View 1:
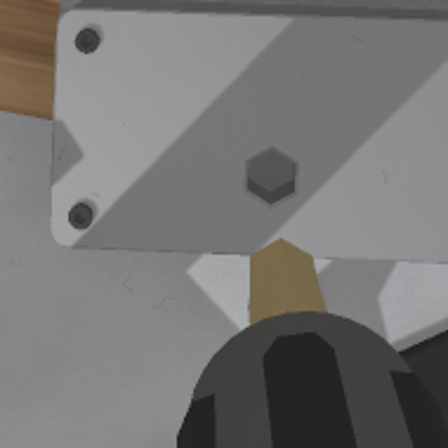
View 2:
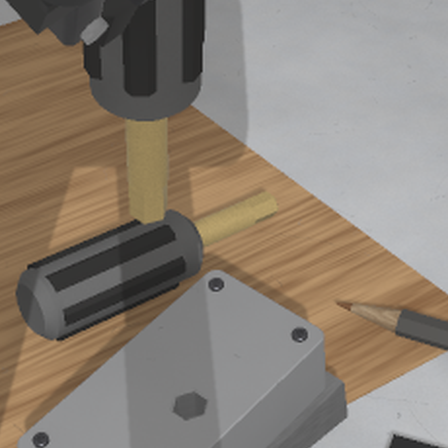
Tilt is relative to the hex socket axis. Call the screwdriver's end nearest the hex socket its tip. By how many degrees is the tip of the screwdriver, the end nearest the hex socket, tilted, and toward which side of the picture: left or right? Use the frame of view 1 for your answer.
2° to the left
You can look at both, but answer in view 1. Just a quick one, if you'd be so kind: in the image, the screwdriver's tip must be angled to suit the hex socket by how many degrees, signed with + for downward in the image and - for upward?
+6°
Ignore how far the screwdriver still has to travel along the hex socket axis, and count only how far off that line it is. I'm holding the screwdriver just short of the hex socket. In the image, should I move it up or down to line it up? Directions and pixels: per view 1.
down
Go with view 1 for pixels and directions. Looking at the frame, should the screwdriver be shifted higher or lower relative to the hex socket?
Lower
